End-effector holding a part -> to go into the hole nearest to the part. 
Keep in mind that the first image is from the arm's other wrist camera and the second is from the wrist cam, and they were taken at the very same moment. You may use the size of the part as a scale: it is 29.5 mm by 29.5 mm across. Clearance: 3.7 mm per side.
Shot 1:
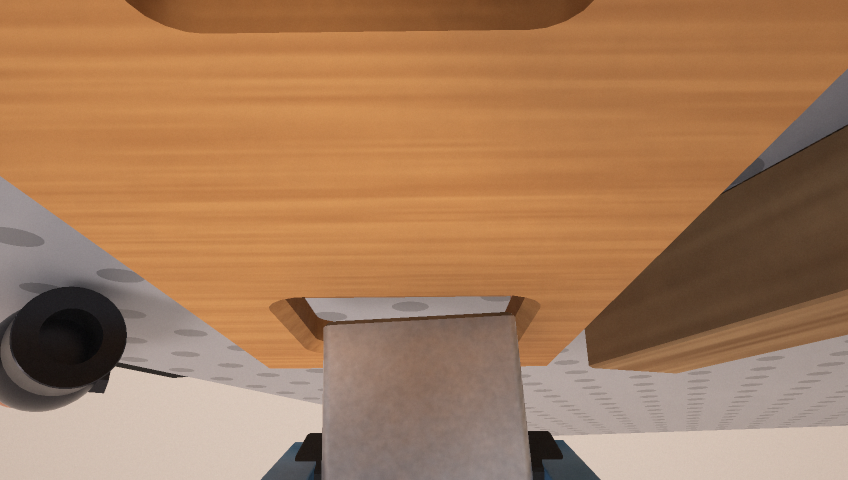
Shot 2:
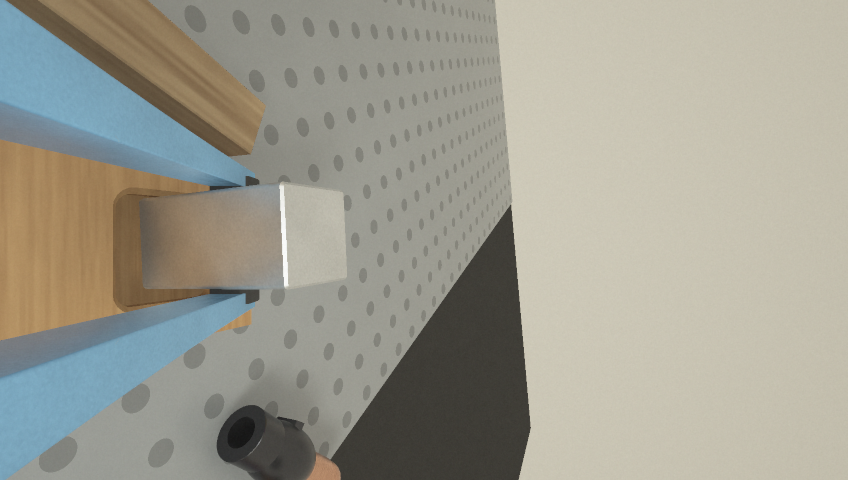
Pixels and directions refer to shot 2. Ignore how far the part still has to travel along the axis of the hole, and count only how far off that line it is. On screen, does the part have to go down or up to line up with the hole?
Down
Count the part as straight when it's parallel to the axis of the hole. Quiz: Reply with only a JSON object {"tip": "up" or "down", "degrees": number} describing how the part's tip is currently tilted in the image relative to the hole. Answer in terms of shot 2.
{"tip": "down", "degrees": 2.4}
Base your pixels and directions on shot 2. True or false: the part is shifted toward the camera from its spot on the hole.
False
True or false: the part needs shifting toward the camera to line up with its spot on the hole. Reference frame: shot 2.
True
